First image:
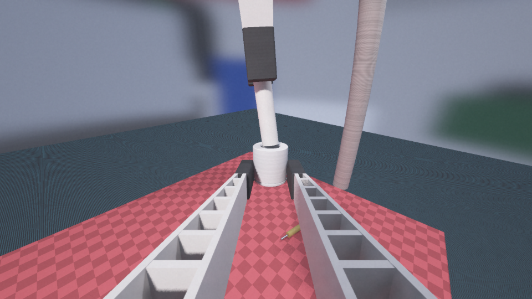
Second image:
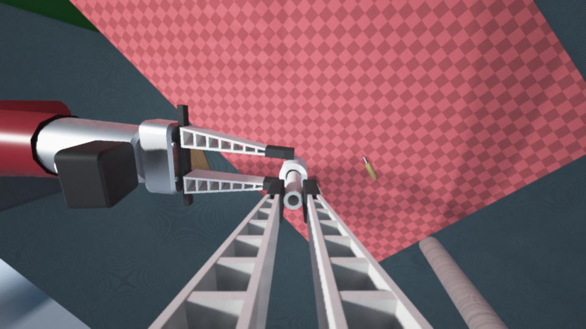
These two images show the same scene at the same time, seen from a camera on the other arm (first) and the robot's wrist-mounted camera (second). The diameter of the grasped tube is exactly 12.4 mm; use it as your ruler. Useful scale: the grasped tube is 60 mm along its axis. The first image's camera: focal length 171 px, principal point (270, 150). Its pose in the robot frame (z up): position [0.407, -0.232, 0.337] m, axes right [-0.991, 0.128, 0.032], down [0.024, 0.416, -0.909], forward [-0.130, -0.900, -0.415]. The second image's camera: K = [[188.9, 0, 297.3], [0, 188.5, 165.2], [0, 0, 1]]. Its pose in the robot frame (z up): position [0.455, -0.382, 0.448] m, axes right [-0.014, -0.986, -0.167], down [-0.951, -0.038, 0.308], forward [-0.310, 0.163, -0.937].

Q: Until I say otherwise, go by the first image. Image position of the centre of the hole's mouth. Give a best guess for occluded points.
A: (270, 145)

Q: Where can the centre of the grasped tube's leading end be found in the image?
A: (270, 144)

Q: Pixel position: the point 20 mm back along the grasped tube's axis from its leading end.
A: (267, 117)

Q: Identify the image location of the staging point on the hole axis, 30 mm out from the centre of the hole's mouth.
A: (270, 104)

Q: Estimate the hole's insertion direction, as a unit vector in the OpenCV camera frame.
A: [-0.01, 0.95, 0.30]

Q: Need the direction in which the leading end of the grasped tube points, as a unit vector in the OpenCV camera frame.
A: [0.13, 0.96, 0.26]

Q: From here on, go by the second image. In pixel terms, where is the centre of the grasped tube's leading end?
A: (294, 177)

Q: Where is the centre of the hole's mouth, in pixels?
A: (293, 177)

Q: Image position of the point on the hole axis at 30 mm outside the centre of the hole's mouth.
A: (290, 190)

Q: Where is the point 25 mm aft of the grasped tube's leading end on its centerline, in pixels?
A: (293, 184)

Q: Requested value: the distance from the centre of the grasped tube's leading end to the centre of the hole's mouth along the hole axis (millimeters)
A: 1.0

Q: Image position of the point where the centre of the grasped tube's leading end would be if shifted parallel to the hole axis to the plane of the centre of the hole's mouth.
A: (294, 177)

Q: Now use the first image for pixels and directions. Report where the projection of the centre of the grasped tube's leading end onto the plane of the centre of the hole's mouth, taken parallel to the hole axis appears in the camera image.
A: (270, 145)

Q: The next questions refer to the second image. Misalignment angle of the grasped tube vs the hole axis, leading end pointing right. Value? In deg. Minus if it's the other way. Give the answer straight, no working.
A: -2

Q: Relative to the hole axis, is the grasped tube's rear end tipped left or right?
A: Right

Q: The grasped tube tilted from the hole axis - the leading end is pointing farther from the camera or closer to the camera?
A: Farther

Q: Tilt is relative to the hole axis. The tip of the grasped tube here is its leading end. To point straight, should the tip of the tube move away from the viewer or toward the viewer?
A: toward
